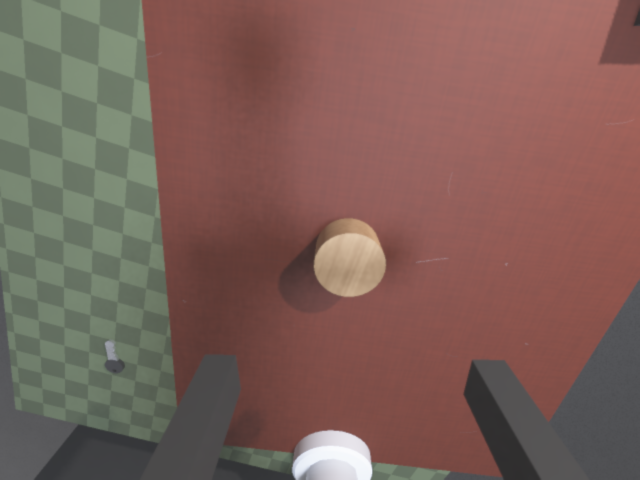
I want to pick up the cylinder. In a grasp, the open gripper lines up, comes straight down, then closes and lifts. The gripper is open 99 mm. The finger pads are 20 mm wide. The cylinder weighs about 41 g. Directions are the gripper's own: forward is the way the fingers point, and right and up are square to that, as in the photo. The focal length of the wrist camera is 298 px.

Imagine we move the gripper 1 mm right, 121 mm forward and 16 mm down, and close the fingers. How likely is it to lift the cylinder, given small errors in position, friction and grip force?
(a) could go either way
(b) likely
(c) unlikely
b
